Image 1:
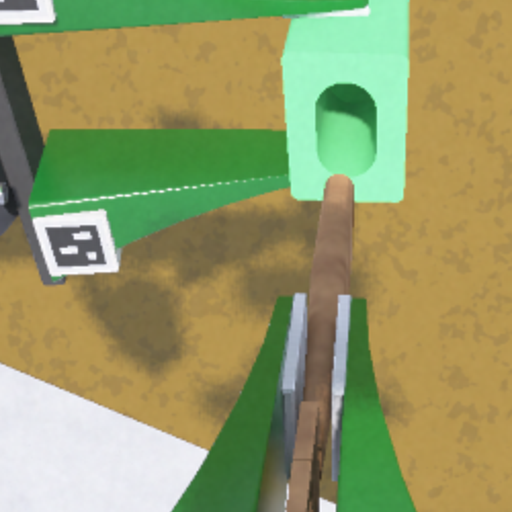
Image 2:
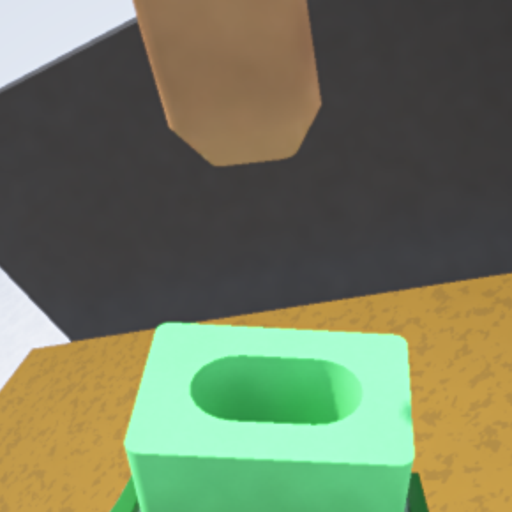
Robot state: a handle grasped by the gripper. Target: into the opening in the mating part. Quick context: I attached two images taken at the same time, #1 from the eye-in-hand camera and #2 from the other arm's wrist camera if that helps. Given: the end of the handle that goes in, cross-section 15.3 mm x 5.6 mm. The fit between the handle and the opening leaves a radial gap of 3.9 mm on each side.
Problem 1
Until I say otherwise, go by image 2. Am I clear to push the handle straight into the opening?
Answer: No. Tilt the handle's rear end 10° right, pivoting on its leading end. Then guide it straight in.
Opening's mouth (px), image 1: [346, 131]
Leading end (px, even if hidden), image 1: [340, 203]
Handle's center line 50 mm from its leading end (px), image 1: [324, 342]
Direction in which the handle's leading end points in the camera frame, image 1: [0.00, -0.56, 0.83]
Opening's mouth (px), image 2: [276, 388]
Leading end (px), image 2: [253, 155]
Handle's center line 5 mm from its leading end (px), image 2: [242, 102]
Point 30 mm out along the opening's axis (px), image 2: [271, 163]
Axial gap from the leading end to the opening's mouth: 30.5 mm
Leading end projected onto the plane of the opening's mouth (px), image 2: [263, 385]
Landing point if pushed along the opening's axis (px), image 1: [348, 124]
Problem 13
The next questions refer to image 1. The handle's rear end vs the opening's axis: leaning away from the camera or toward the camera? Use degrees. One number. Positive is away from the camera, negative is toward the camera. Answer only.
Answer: -11
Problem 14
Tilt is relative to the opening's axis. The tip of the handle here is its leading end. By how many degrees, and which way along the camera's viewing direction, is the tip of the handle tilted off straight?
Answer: 11° away from the camera
